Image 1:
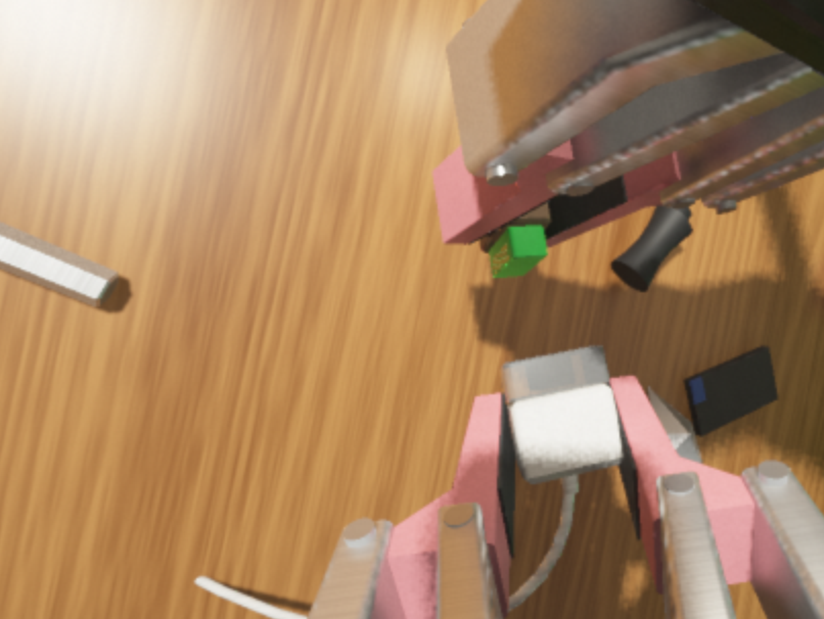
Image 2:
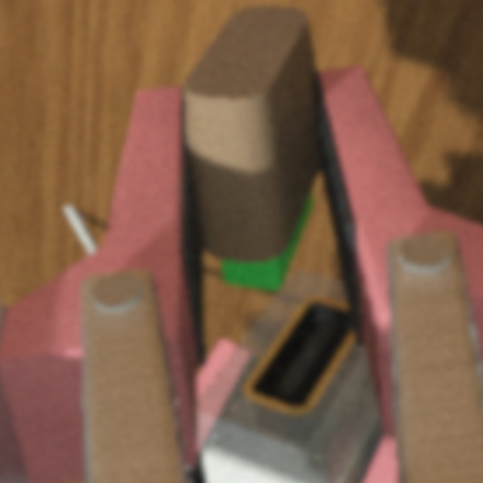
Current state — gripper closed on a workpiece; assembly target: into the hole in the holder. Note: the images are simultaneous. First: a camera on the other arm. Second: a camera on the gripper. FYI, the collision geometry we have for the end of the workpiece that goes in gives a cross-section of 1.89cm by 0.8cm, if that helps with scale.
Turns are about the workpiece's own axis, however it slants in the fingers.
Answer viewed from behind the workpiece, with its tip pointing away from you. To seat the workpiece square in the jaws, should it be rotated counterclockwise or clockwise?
counterclockwise
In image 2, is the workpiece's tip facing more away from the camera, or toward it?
away
